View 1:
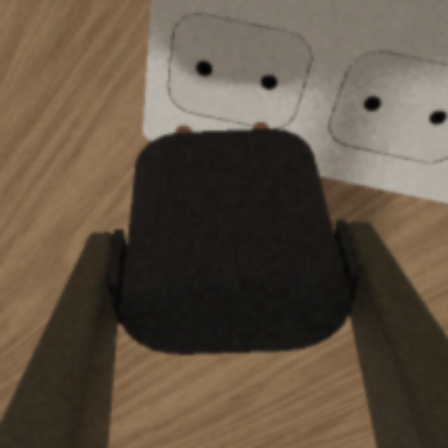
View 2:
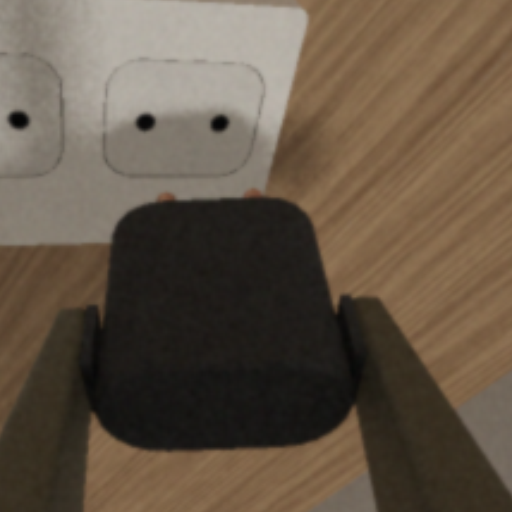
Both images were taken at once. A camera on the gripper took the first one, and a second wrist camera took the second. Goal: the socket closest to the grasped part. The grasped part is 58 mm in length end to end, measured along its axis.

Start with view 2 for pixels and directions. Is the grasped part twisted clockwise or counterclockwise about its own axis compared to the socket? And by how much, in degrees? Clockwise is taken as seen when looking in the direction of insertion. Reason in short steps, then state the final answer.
Across its tip, its midline runs from (157, 199) to (262, 195)
Matched to the socket, that would run from (157, 192) to (260, 202)
So it's rolled about 10° counterclockwise
So: counterclockwise, 10°
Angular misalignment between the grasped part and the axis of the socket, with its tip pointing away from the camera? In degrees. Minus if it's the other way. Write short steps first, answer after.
If it were straight, the grasped part would be seen about 38° from end-on
It's seen about 35° from end-on
Its tail end leans 38 - 35 = 3° toward the camera, so its tip points away from the camera
So: 3
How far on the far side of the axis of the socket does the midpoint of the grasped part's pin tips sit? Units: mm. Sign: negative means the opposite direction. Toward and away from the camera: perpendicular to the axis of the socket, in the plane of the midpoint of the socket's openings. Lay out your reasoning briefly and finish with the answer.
View 2: tip at (209, 197), socket at (183, 123)
View 1: tip at (221, 129), socket at (236, 75)
Let g be the gap along the axis, d the offset away from view 2's camera, and s the offset to the right in view 2
s ≈ -0.5 mm
In view 2 it looks 16.7 mm out along the axis: 0.52 g + 0.85 d = 16.7
In view 1 it looks 13.4 mm out along the axis: 0.49 g - 0.76 d + 0.43 s = 13.4
Solving: g = 29.9 mm, d = 1.4 mm
So: 1.4
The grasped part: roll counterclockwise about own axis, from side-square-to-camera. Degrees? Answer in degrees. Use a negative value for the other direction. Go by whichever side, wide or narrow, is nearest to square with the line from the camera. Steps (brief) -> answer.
Across its tip, its midline runs from (157, 199) to (262, 195)
Square to the camera, that would run from (157, 201) to (262, 193)
So it's rolled about 2° clockwise
So: -2
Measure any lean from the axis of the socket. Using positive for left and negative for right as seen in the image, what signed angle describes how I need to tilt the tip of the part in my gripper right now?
10°
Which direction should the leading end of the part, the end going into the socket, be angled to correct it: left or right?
left
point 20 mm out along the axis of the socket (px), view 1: (226, 113)
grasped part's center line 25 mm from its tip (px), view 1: (226, 196)
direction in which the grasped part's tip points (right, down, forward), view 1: [-0.02, -0.73, 0.69]
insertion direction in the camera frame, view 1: [0.17, -0.71, 0.69]
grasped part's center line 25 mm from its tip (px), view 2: (214, 272)
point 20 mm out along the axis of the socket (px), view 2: (200, 167)
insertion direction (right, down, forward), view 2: [-0.20, -0.72, 0.67]
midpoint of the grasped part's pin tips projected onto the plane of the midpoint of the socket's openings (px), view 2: (182, 128)
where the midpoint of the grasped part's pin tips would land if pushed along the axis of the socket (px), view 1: (237, 70)
